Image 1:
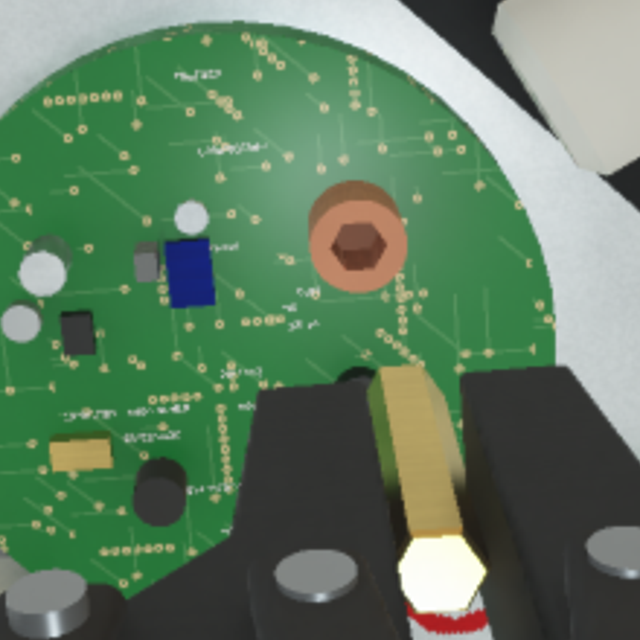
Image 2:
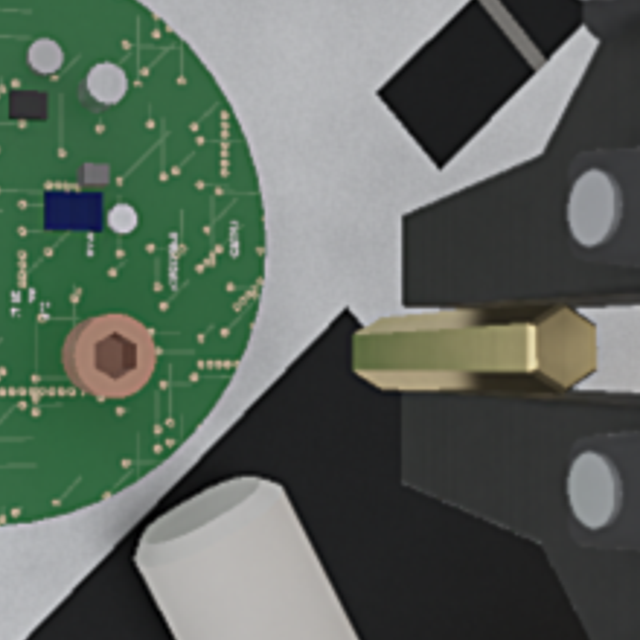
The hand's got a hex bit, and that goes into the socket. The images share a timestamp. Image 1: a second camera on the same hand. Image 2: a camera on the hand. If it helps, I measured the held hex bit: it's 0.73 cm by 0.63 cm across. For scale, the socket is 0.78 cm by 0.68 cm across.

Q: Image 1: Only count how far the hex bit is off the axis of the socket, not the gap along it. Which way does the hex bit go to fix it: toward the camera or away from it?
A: Away from the camera, 9.9 mm.
